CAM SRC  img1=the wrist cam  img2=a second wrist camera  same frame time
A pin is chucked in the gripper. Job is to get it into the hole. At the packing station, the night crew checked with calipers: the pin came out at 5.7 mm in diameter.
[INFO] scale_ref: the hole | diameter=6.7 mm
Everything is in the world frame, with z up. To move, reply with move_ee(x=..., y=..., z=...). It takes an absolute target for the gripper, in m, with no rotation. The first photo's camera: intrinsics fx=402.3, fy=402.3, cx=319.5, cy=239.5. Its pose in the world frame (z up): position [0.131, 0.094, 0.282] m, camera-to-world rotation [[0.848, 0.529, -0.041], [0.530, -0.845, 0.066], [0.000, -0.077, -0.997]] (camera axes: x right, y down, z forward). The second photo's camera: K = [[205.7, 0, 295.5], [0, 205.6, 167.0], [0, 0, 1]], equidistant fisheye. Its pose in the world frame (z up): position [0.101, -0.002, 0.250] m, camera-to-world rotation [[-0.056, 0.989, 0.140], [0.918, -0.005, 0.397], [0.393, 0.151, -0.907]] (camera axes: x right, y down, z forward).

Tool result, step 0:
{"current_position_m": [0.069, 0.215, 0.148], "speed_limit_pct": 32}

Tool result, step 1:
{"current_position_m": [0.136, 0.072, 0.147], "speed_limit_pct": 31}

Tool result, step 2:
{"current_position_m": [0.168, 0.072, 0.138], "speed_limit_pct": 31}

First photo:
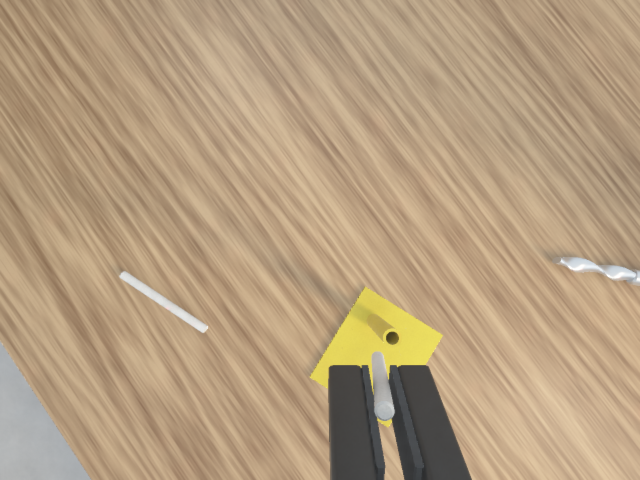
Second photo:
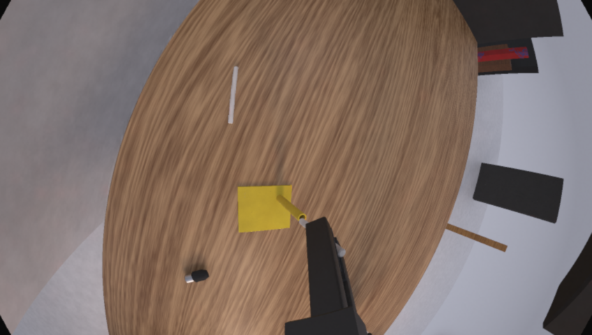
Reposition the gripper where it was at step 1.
move_ee(x=0.136, y=0.072, z=0.147)

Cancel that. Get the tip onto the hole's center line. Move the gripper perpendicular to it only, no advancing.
move_ee(x=0.174, y=0.082, z=0.138)

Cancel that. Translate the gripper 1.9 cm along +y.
move_ee(x=0.168, y=0.091, z=0.138)
